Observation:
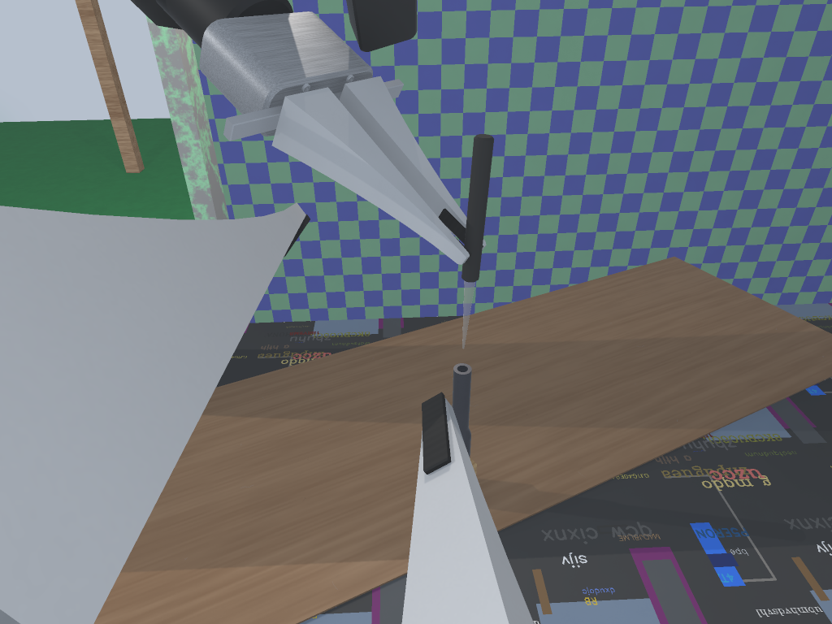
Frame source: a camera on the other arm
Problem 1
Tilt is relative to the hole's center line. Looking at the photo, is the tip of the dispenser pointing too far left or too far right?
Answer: It's pointing too far left.
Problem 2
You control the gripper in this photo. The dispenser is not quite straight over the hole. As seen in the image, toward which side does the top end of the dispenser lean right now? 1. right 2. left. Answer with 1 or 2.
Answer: 1
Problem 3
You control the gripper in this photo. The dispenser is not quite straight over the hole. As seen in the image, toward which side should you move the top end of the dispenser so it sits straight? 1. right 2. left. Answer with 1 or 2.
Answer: 2
